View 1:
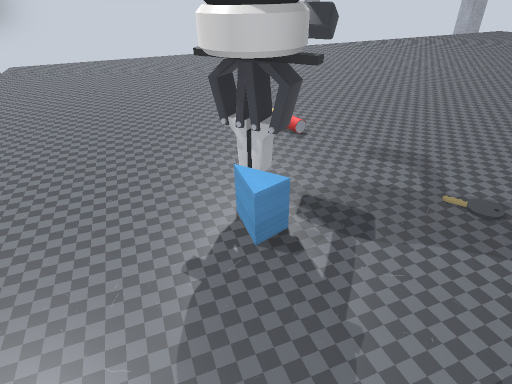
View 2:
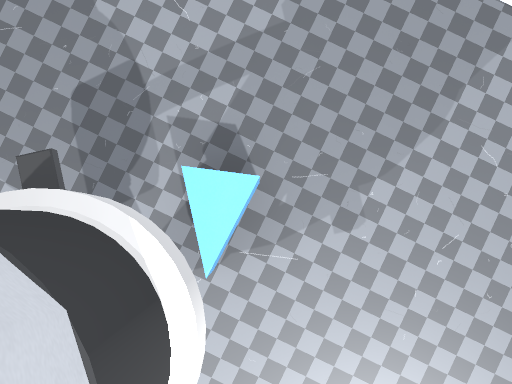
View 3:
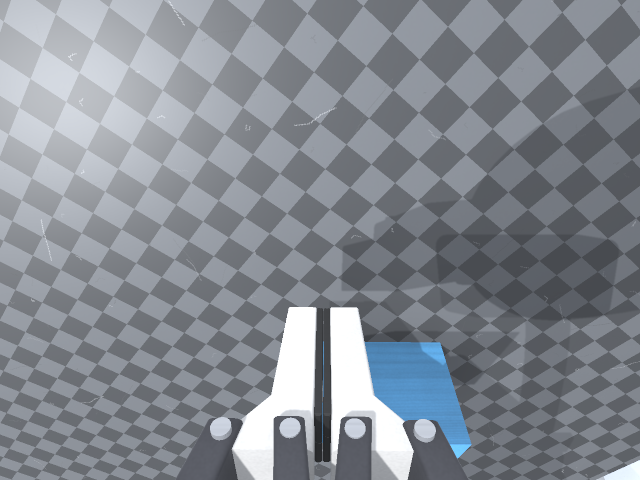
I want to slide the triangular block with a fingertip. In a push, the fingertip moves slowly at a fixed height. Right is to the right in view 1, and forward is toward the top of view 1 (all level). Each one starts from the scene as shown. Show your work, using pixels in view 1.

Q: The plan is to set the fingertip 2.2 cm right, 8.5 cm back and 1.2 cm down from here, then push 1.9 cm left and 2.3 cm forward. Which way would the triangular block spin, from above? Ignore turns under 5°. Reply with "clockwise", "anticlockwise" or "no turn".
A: Center of mass: [259, 203]
Path: [287, 239] to [259, 220]
Looking along the push, its line passes 0.7 cm left of the center of mass.
Pushing on the left turns it clockwise.
Answer: clockwise

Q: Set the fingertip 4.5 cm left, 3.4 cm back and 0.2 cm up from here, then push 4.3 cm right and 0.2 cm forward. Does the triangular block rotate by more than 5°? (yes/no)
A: Center of mass: [259, 203]
Path: [199, 185] to [254, 183]
Looking along the push, its line passes 1.9 cm left of the center of mass.
Pushing on the left turns it clockwise.
Answer: yes
